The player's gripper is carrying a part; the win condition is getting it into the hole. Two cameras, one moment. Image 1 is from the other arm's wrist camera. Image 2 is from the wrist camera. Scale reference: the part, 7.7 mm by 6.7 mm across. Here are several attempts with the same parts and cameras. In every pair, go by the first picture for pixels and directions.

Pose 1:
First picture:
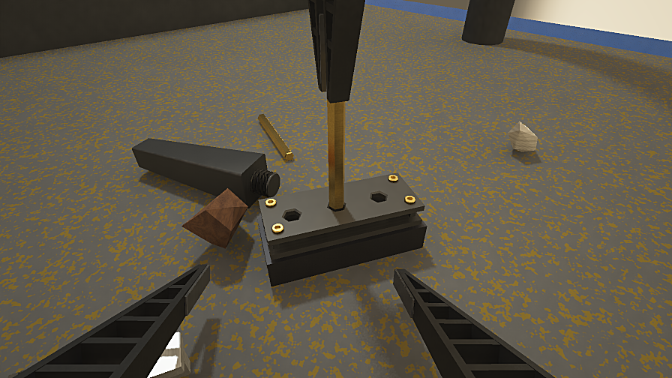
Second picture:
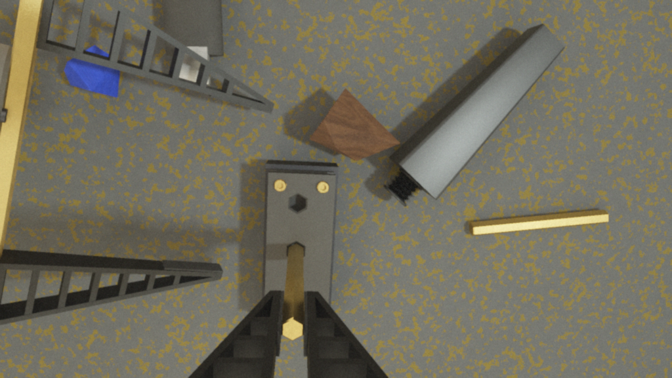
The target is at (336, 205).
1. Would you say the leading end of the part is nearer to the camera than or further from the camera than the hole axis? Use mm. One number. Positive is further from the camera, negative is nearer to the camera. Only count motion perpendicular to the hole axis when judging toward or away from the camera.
0.0

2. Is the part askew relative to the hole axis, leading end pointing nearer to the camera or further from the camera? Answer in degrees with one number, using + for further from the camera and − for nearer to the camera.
0

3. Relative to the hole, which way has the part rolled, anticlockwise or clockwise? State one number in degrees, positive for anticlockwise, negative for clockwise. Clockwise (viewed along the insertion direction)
0

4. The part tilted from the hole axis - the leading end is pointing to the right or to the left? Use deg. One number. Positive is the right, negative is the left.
0
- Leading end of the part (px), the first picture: (336, 205)

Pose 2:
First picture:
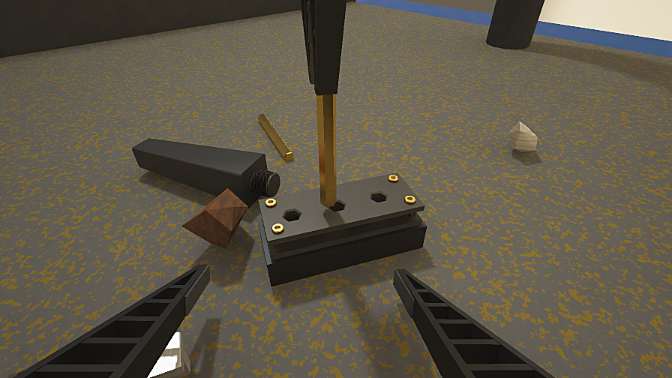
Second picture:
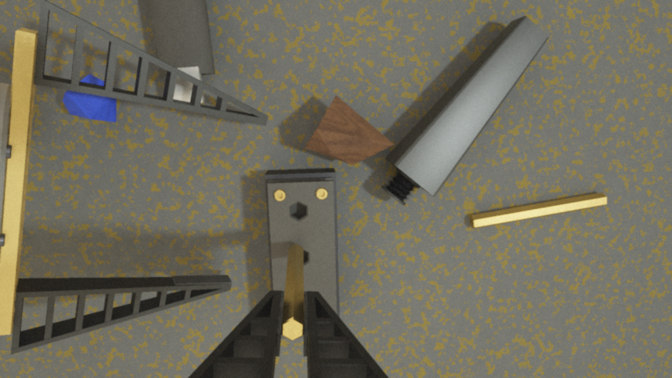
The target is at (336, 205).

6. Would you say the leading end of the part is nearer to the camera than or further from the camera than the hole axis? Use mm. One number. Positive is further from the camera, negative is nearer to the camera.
-3.3

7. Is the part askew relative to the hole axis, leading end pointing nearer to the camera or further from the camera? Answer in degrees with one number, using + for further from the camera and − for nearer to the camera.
0

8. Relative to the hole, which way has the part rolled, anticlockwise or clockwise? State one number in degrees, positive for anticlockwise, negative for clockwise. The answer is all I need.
-5

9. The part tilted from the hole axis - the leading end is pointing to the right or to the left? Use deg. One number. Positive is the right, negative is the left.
0
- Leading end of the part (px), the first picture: (328, 202)

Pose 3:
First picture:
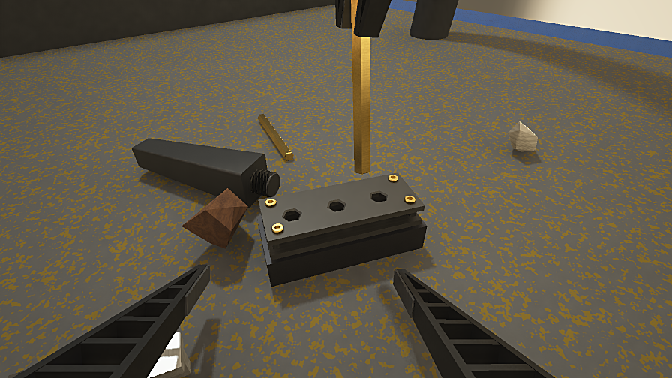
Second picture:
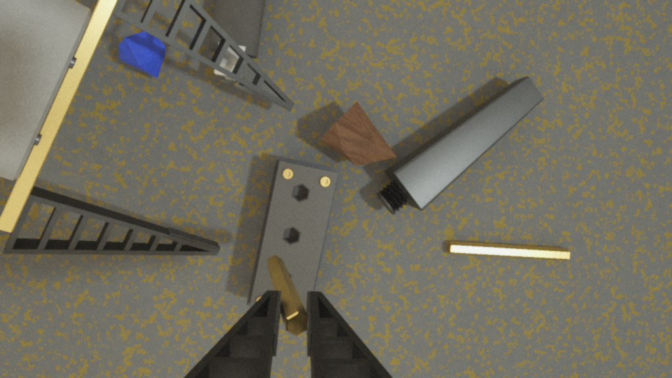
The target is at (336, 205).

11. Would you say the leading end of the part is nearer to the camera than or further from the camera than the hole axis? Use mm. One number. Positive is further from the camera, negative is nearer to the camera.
-2.1

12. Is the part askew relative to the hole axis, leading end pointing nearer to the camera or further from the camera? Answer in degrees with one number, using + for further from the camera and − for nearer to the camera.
-7

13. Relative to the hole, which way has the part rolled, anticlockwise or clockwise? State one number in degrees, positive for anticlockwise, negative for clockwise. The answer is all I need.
+9

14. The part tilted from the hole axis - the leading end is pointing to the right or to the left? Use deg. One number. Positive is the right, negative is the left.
+3
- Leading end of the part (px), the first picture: (361, 171)

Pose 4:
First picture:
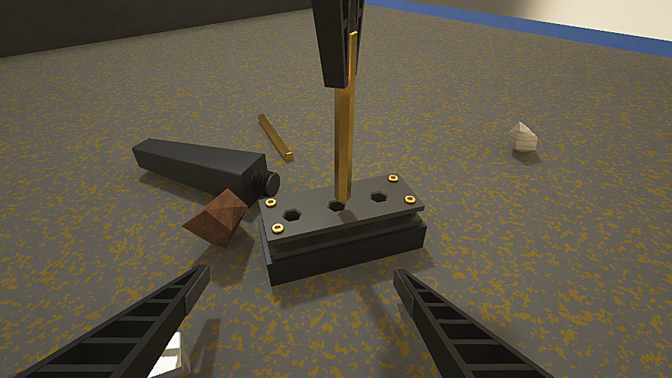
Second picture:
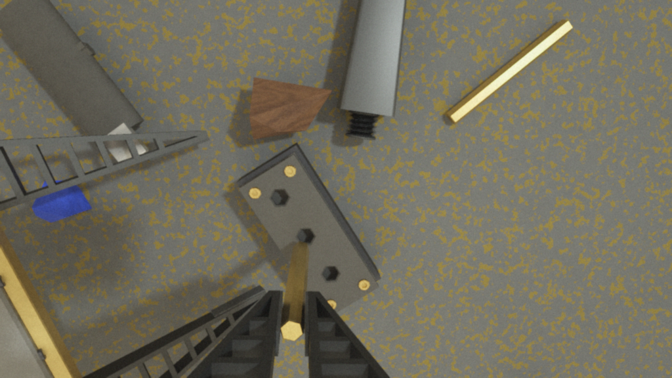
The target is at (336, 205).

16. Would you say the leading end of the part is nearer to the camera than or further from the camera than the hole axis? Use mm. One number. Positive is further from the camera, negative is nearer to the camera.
-2.8

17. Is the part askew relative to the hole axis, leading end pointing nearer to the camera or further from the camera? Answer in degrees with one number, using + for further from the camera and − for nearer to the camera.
+1

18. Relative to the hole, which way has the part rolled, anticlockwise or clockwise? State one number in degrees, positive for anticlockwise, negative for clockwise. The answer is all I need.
-19

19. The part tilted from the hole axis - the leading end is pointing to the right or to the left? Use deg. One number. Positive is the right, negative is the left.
0
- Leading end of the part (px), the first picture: (342, 197)
